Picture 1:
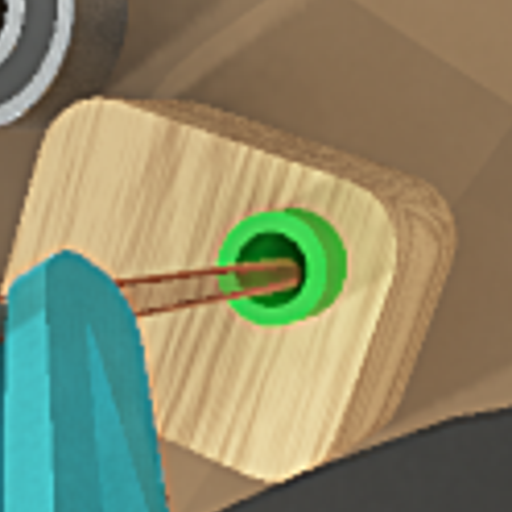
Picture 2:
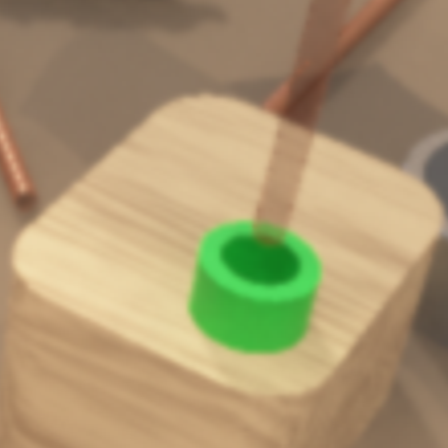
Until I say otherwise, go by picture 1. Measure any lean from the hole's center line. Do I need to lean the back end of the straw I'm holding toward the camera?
No.
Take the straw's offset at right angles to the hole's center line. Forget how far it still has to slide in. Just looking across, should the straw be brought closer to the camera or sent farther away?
farther away
